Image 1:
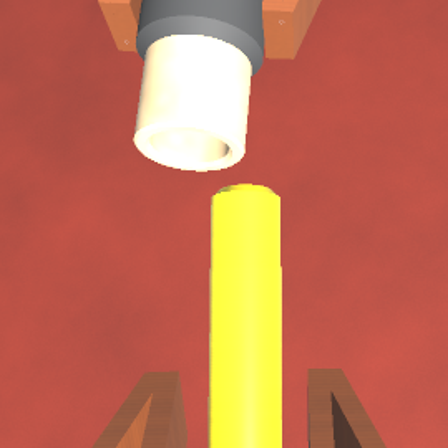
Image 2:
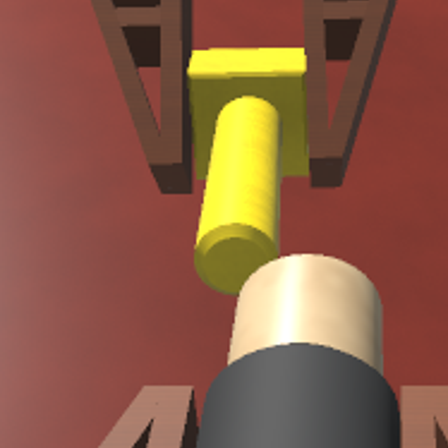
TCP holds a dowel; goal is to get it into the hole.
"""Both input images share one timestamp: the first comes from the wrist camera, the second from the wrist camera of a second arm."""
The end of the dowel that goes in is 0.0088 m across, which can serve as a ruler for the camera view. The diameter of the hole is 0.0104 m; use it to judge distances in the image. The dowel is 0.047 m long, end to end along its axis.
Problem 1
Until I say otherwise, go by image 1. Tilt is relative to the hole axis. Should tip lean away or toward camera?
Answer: away
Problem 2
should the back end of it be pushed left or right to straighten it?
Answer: left
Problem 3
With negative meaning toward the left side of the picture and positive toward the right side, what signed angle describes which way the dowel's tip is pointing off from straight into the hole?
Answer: -5°
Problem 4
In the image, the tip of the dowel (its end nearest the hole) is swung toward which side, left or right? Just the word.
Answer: left
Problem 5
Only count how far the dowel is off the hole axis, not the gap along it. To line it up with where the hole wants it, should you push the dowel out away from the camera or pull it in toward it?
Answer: Push out
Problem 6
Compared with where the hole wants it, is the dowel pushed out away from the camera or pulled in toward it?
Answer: Pulled in
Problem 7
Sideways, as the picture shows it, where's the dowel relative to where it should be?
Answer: Too far right
